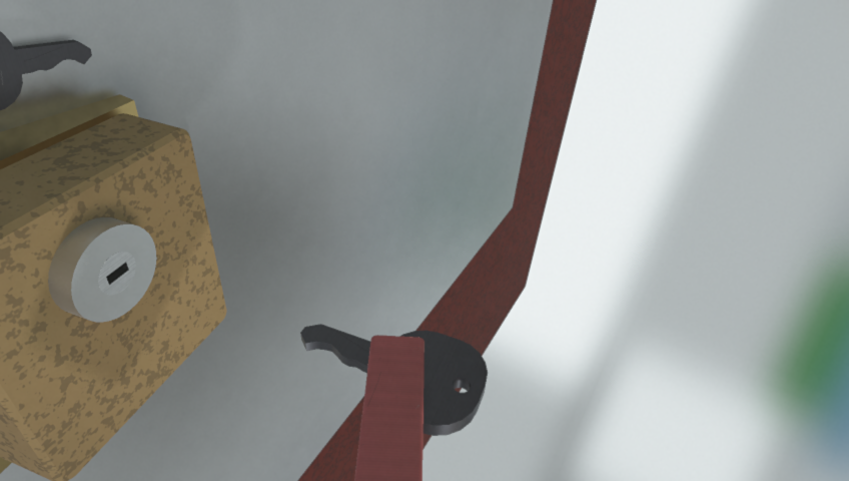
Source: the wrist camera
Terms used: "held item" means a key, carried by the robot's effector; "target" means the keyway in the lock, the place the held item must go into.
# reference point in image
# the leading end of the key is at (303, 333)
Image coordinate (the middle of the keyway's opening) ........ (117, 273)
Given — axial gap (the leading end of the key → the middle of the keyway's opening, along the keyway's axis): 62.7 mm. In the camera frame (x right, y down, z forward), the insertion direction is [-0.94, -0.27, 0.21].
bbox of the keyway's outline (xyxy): [105, 261, 128, 285]
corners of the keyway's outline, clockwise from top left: (105, 276), (126, 261), (128, 269), (109, 285)
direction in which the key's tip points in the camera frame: [-0.93, -0.26, 0.26]
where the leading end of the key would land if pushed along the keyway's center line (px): (94, 261)

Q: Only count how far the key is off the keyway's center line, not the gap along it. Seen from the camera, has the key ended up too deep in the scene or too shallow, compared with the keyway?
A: Too shallow

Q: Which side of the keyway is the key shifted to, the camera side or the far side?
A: The camera side, 9.6 mm.

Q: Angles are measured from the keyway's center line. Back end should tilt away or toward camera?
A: away
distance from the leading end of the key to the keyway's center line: 9.6 mm
